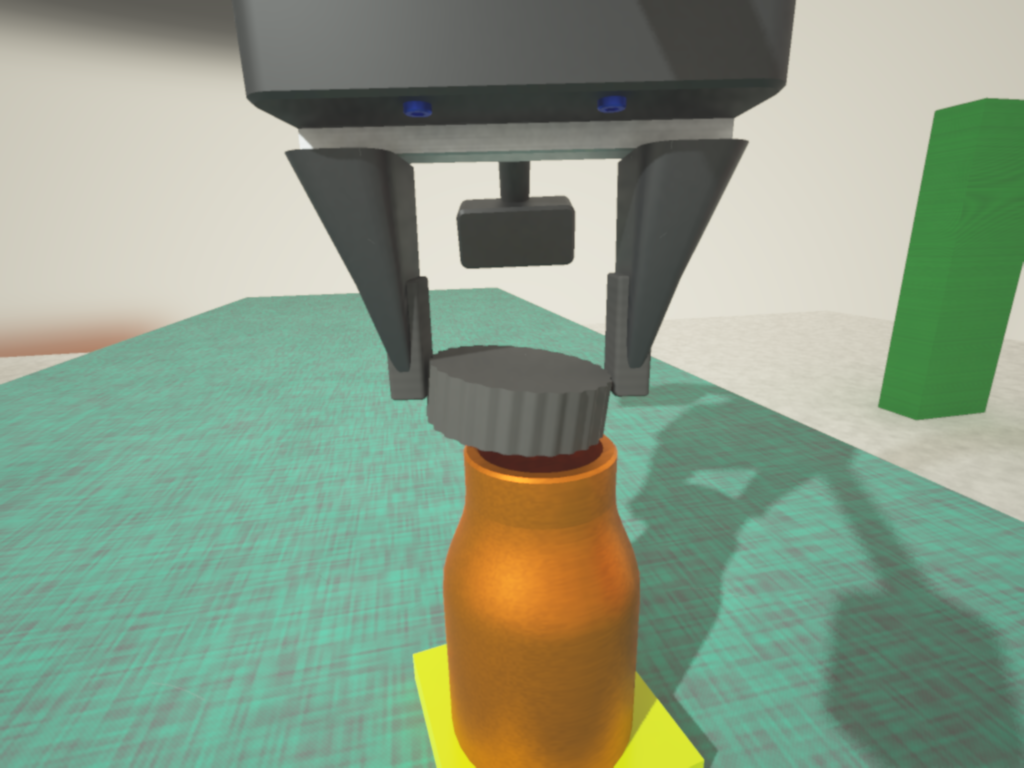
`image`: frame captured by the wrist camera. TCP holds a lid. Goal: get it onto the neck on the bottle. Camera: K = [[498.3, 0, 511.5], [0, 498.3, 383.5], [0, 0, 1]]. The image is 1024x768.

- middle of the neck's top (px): [539, 445]
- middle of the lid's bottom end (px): [515, 418]
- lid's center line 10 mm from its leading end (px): [519, 380]
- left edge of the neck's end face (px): [466, 445]
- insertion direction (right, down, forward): [0.02, 0.96, 0.28]
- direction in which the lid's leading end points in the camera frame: [-0.10, 0.96, 0.28]
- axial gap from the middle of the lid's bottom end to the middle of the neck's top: 5 mm
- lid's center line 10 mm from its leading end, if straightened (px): [514, 379]
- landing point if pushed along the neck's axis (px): [515, 438]
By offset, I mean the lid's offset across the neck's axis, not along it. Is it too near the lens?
No
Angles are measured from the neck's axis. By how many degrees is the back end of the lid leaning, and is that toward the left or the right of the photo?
7°, toward the right.
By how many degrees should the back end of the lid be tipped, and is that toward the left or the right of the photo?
7°, toward the left.
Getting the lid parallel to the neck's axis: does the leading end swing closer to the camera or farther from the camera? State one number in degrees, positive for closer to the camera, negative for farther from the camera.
0
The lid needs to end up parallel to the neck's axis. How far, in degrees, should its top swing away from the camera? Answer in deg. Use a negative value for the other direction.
0
